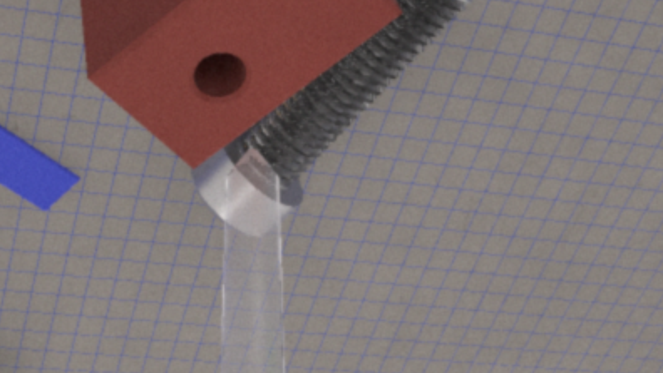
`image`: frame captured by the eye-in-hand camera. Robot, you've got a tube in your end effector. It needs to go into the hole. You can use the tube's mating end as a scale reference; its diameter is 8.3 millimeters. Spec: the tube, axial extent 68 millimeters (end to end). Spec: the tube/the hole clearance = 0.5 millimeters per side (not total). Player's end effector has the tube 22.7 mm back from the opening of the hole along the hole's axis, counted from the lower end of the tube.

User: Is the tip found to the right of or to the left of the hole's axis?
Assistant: right
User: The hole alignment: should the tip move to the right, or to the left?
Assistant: left
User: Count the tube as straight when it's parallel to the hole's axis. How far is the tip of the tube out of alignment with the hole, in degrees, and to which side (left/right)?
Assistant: 9 degrees, right
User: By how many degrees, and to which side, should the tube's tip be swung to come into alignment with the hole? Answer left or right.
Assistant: 9 degrees, left
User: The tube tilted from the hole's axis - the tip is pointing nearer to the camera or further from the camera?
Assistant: further
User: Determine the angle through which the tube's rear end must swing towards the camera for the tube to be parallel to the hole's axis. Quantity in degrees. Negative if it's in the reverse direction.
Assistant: -2
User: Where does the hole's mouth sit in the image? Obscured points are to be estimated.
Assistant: [220, 77]
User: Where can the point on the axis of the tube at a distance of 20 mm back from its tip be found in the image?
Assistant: [252, 235]
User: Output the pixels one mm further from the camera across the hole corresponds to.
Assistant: 4.7
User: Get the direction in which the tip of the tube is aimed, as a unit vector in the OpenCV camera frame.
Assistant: [0.00, -0.60, 0.80]
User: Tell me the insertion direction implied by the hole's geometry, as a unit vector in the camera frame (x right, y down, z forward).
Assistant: [-0.16, -0.60, 0.78]
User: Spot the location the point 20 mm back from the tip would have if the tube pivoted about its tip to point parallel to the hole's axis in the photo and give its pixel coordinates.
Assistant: [273, 235]
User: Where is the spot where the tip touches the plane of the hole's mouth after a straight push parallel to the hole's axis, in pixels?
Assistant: [232, 76]
